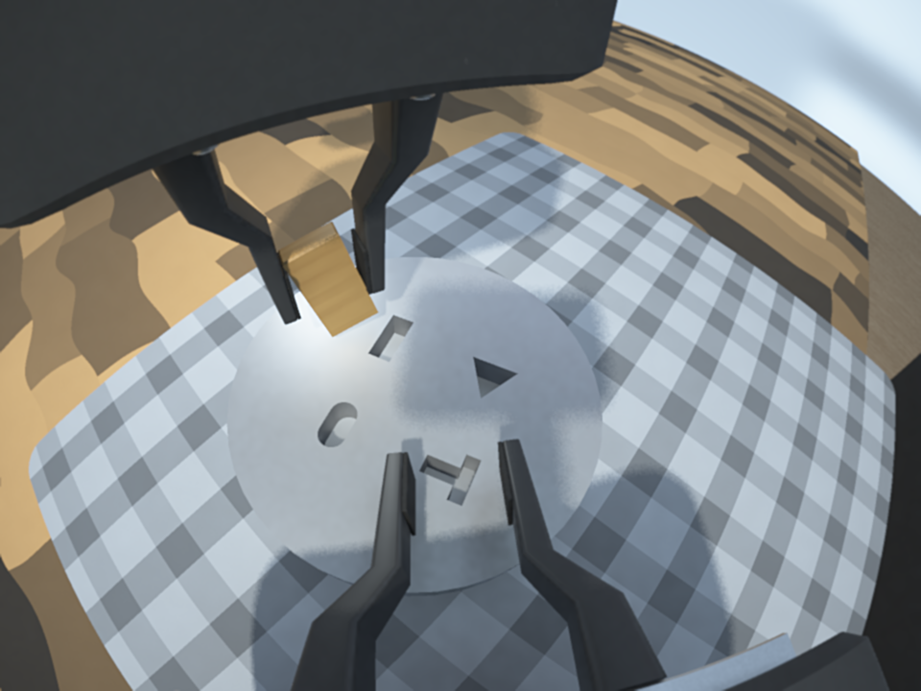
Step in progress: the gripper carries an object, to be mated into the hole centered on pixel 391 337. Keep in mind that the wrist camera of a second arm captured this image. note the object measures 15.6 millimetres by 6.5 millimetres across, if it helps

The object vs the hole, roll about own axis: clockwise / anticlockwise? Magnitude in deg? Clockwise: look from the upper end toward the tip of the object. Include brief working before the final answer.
Across its tip, its midline runs from (331, 330) to (373, 307)
Matched to the hole, that would run from (341, 338) to (363, 299)
So it's rolled about 40° clockwise
Answer: 40 degrees clockwise

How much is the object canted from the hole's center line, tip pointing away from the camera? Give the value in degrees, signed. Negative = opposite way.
1

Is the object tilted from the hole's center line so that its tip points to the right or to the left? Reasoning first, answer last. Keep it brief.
Tip at (352, 318)
30 mm back along its center line: (312, 250)
If it were straight, that would be at (340, 242)
The difference has a component of 28.5 px to the left
At about 3.96 px/mm, that's 28.5 / 3.96 = 7.2 mm
Its upper end leans asin(7.2 / 30) = 14° that way, so its tip points to the right
Answer: right

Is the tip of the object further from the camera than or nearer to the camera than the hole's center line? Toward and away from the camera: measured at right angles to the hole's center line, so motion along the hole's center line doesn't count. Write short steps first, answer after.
Tip at (352, 318), hole at (391, 337)
Gap along the axis ≈ 3.8 mm
Pushed straight in, it lands at (353, 326)
Its miss has a component of 15.9 px further from the camera
Scale that way ≈ 2.6 px/mm
Offset = 15.9 / 2.6 = 6.1 mm
Answer: further

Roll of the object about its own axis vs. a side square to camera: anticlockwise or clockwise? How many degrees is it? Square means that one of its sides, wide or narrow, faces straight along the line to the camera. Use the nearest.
5 degrees clockwise
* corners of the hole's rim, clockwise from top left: (393, 314), (413, 322), (389, 362), (367, 353)
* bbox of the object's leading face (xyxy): [328, 301, 377, 336]
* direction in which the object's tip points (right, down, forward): [0.15, 0.52, 0.84]
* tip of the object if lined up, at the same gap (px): (390, 329)
